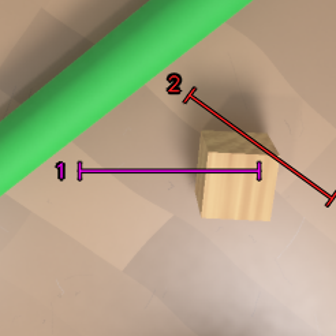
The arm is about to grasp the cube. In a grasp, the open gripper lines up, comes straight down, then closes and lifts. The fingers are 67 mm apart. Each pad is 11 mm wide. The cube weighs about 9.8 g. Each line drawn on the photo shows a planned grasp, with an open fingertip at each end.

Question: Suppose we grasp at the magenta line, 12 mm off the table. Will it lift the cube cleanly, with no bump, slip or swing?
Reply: No.
